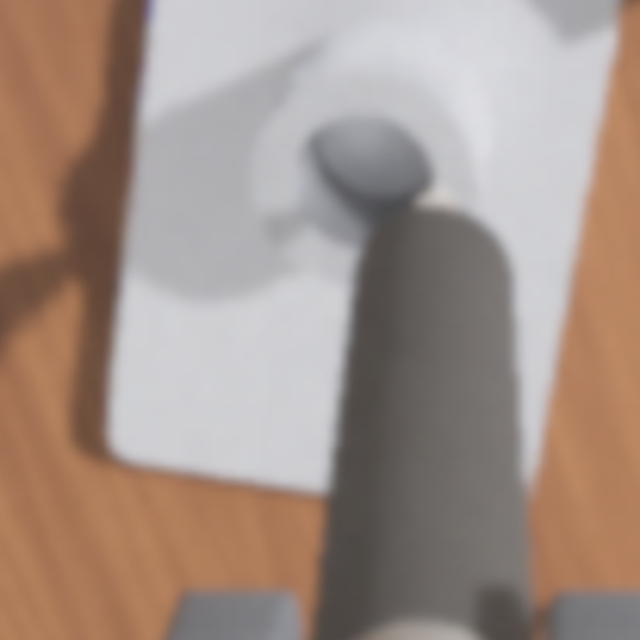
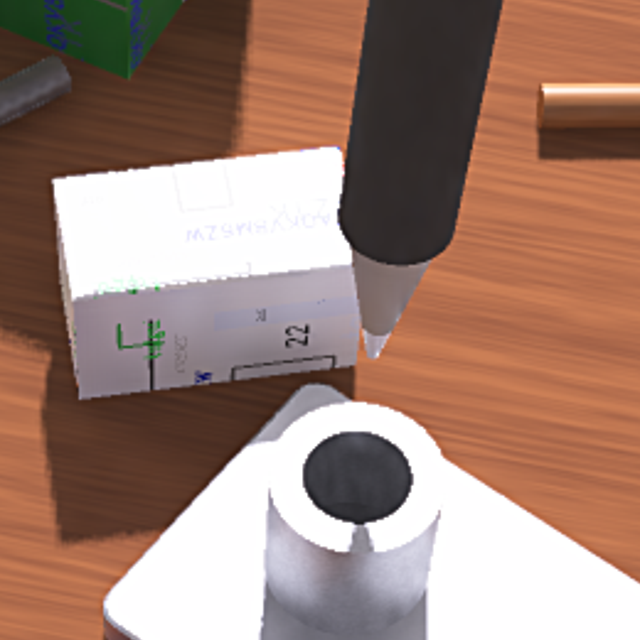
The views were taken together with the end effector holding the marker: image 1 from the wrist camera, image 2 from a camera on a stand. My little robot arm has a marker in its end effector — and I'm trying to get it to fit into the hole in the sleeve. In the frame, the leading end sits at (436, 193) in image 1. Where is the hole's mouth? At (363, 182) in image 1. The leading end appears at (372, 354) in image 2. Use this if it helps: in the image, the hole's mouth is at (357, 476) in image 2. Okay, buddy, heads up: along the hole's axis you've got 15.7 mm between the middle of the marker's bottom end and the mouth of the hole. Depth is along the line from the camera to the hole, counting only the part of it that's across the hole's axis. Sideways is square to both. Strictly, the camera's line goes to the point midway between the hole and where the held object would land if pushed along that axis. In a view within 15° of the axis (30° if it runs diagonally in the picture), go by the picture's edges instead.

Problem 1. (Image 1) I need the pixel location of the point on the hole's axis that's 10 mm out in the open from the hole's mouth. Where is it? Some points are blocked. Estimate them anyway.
(352, 210)
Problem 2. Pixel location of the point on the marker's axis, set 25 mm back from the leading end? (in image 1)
(433, 273)
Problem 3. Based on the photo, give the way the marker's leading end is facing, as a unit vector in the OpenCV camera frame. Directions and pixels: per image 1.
[-0.10, -0.50, 0.86]
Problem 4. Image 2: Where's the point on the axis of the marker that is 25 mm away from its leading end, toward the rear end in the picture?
(393, 234)
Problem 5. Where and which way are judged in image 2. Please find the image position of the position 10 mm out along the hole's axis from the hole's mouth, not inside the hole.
(362, 438)
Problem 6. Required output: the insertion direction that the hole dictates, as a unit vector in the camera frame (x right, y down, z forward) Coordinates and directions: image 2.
[-0.01, 0.46, 0.89]
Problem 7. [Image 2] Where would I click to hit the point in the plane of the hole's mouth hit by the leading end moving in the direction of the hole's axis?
(364, 417)
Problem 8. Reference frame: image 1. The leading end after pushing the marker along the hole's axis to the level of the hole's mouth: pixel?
(449, 150)
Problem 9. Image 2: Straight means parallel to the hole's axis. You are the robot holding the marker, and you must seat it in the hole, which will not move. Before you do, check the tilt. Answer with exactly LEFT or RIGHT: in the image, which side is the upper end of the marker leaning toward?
RIGHT
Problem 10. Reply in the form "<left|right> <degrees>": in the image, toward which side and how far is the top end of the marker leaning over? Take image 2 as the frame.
right 2
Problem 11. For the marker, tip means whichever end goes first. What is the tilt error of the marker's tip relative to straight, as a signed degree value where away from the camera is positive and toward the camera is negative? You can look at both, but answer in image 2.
-4°
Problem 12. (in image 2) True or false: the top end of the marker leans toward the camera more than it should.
False
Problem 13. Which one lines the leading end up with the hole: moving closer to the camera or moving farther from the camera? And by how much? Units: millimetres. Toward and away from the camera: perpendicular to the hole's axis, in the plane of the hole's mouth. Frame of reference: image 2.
10.6 mm closer
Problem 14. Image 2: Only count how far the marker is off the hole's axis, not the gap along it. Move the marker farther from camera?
No
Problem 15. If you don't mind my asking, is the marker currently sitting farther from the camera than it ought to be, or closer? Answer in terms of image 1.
closer
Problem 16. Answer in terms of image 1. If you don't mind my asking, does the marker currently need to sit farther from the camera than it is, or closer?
farther
